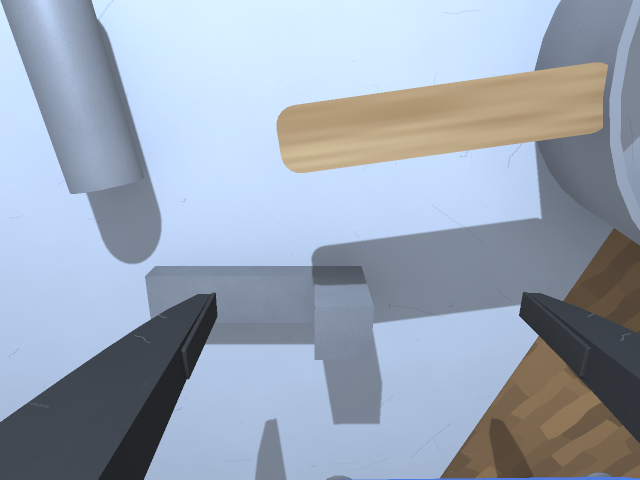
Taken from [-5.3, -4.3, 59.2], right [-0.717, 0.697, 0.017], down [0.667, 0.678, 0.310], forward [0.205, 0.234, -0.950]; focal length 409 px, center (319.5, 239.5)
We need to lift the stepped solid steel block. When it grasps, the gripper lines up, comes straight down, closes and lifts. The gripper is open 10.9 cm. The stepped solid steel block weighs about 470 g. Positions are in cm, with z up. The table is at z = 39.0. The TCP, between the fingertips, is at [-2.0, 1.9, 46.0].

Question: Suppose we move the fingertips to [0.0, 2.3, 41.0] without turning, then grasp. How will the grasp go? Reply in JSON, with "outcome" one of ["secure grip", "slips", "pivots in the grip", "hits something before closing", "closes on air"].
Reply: {"outcome": "secure grip"}

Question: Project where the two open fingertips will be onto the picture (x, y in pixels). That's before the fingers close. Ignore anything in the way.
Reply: [218, 289] and [441, 289]

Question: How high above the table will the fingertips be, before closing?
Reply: 2.0 cm

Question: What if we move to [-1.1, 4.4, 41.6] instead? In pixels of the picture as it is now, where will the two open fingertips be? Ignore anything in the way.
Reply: [264, 308] and [490, 307]

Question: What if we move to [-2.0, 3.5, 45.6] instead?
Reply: [252, 326] and [539, 325]

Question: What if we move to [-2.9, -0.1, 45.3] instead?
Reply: [196, 244] and [500, 244]

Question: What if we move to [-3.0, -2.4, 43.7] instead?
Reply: [161, 187] and [446, 188]
